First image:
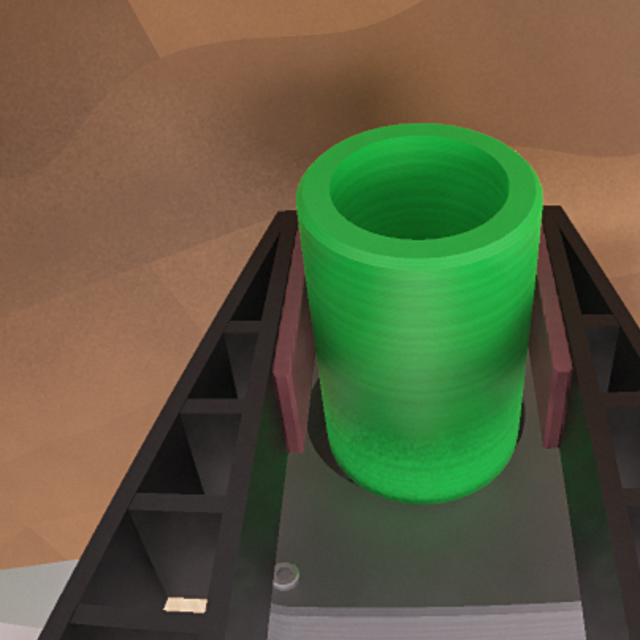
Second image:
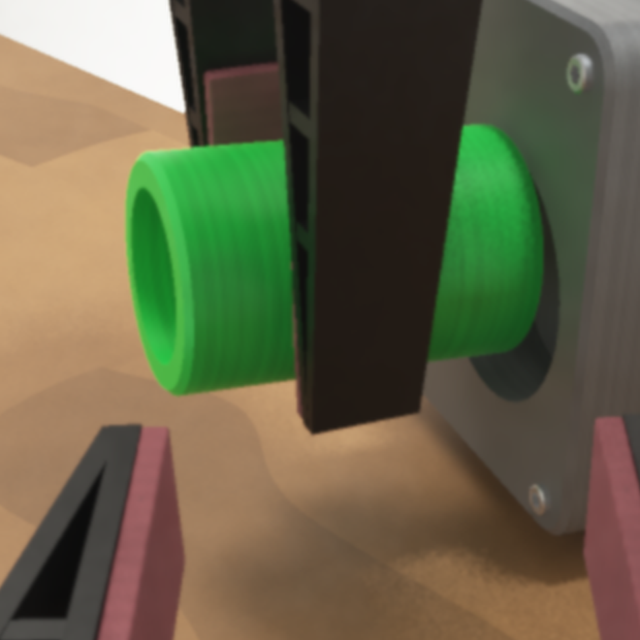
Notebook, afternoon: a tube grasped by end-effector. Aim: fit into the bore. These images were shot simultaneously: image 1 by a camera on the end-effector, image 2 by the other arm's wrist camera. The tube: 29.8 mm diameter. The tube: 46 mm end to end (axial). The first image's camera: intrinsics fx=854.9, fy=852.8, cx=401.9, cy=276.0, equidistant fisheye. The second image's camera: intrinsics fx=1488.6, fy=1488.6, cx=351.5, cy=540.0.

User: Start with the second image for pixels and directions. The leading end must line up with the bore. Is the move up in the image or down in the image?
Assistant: Down
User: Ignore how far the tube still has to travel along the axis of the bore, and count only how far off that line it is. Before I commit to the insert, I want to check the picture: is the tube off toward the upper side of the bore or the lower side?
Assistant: It's off toward the upper side in the picture.
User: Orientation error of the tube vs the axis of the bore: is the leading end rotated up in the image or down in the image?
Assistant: Down
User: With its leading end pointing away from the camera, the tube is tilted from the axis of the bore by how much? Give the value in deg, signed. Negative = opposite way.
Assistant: +1
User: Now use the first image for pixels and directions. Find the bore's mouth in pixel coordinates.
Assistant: (415, 408)
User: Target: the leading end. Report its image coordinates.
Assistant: (422, 425)
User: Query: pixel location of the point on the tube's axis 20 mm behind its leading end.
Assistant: (421, 336)
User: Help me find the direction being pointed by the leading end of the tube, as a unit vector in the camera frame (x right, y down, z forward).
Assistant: [0.03, 0.75, 0.66]
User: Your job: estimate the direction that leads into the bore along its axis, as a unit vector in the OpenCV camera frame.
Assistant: [0.03, 0.77, 0.63]
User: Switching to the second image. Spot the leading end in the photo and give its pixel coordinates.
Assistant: (490, 240)
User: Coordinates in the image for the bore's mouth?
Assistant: (497, 272)
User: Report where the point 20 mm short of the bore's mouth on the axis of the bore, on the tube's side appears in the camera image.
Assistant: (358, 293)
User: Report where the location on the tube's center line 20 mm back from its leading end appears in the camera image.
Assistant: (350, 255)
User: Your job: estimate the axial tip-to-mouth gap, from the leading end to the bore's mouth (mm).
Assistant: 0.7
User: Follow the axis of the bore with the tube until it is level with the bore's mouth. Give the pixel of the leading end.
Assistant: (495, 239)
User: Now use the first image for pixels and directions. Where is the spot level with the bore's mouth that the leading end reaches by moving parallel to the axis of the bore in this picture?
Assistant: (422, 428)
